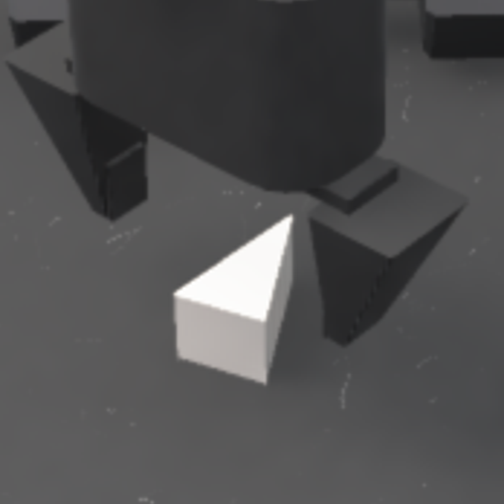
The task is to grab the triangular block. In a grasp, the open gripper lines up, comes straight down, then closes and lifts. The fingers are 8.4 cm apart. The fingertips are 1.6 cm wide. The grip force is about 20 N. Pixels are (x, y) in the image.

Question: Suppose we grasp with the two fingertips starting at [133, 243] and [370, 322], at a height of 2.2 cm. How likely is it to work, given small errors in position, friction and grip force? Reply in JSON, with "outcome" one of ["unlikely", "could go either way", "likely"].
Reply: {"outcome": "could go either way"}
